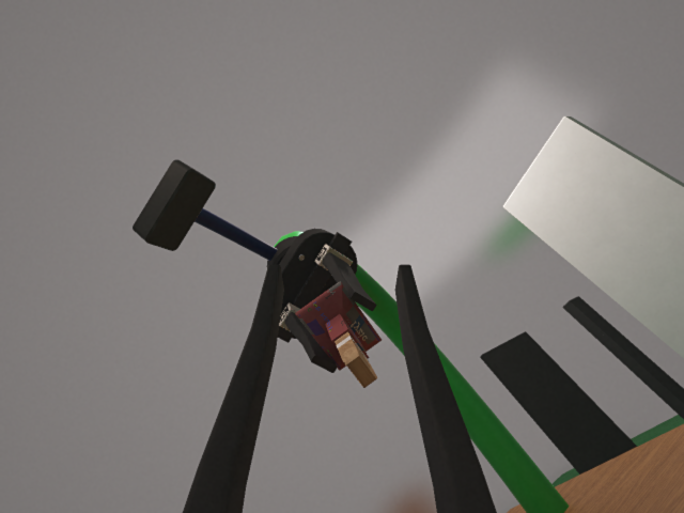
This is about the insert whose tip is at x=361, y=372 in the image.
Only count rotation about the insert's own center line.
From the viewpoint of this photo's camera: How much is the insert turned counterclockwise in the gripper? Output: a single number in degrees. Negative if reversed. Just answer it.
-22
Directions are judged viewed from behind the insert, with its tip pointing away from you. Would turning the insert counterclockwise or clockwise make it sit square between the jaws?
Clockwise
